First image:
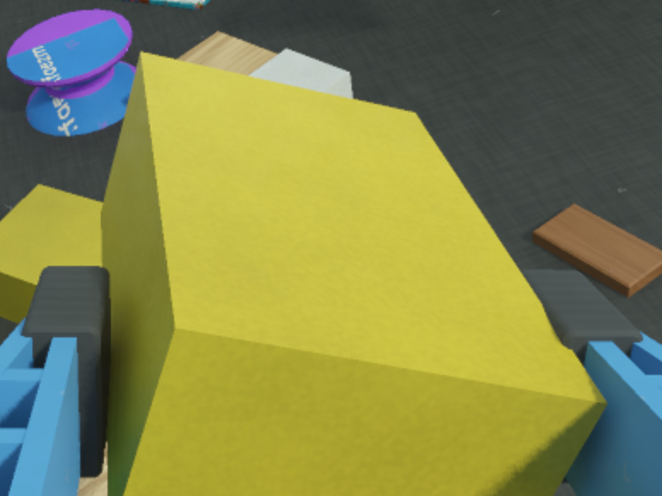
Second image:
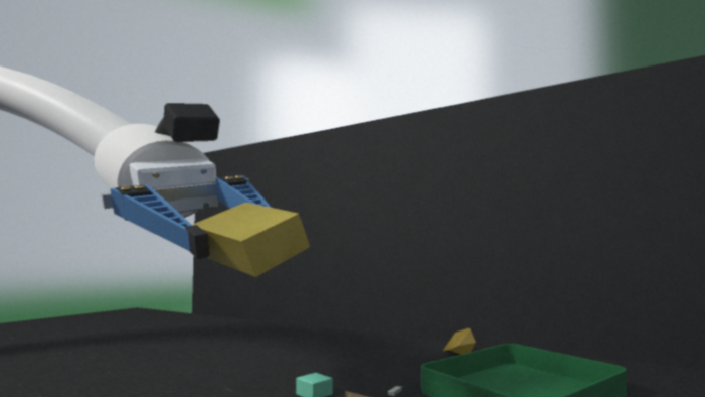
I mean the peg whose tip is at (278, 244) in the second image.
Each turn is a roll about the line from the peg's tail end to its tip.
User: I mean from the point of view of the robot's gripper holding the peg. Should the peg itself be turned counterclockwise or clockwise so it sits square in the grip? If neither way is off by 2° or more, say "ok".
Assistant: Counterclockwise
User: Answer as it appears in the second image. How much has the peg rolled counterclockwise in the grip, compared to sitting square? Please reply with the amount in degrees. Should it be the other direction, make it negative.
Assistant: 14
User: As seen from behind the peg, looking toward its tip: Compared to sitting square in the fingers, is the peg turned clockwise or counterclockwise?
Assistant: Clockwise
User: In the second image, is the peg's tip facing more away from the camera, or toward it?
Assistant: Toward
